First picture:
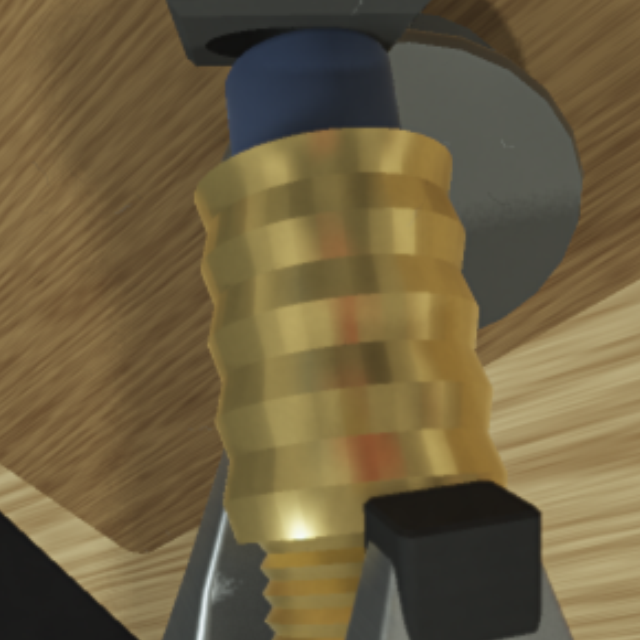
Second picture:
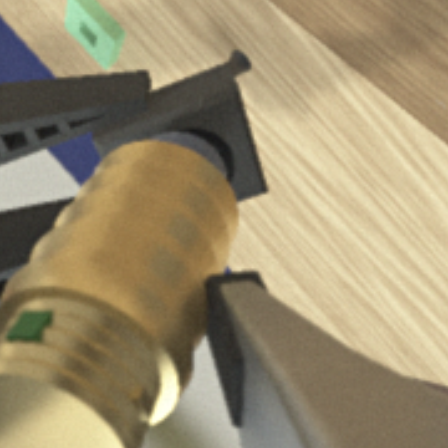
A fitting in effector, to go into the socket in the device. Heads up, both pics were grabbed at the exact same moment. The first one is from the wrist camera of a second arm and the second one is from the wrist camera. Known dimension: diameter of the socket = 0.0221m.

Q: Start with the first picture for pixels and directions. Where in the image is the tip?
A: [306, 72]

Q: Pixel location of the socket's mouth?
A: [287, 45]

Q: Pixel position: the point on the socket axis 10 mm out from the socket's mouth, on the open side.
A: [287, 121]

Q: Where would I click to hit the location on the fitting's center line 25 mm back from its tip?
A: [330, 251]

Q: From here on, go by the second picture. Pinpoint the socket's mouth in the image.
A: [189, 170]

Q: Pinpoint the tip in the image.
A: [180, 172]

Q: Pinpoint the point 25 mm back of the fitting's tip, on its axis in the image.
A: [148, 234]

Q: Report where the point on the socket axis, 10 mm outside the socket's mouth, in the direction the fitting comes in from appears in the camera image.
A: [194, 191]

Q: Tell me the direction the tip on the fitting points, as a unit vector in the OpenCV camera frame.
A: [0.36, -0.55, 0.76]

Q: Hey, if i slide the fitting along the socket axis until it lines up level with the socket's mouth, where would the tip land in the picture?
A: [178, 164]

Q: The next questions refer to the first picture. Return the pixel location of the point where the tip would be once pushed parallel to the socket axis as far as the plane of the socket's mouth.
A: [306, 42]

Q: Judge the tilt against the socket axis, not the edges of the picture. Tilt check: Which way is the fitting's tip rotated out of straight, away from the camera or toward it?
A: The tip is rotated 20° away from the camera.

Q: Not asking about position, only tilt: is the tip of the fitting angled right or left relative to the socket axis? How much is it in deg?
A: 7° left

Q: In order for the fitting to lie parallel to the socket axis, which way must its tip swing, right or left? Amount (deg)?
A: 7° right

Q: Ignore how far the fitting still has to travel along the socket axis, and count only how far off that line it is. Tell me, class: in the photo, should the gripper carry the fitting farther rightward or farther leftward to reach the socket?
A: It should carry it farther leftward.

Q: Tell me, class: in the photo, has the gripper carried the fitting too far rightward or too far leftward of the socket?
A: It has carried it too far rightward.

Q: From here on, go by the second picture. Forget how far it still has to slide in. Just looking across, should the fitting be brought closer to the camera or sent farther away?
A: farther away

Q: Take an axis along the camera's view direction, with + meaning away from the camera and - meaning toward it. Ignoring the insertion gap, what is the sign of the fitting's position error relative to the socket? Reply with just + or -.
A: -

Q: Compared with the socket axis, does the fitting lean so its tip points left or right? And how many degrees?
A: 21° right

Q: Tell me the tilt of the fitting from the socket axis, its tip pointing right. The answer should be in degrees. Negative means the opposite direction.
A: +21
